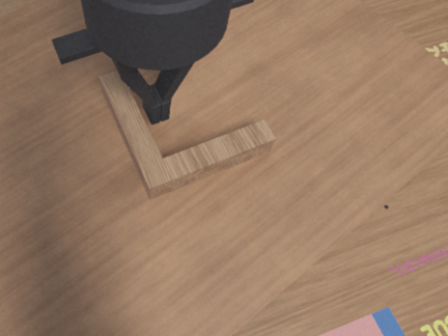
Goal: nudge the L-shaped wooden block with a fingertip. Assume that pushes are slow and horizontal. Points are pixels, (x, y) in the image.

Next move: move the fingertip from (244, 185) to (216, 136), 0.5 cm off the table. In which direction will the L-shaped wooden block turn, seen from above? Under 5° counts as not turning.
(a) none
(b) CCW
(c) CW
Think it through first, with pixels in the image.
In the image, it goes mostly up.
The center of mass is at (170, 142).
The push's line passes right of the center of mass.
Pushing up, right of the center of mass, turns it counterclockwise.
Answer: b
